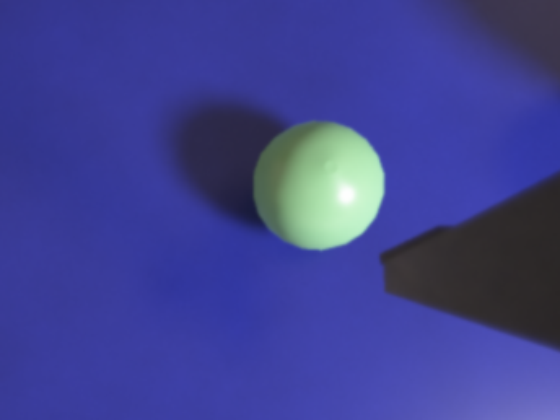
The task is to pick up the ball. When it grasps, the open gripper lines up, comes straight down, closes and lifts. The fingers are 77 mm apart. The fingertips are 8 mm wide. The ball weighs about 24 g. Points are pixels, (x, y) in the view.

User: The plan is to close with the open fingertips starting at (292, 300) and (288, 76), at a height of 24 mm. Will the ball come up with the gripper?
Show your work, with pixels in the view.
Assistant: Way in: clear.
The fingers overlap it by 18 mm from their tips.
Width at the pads: 39 mm
Once gripped, the pads press on it about 20° from head-on.
Weight: about 24 g
Center of mass: (316, 185), 9 mm horizontally from the middle of where it's gripped
The pads can hold that.
Answer: Yes.
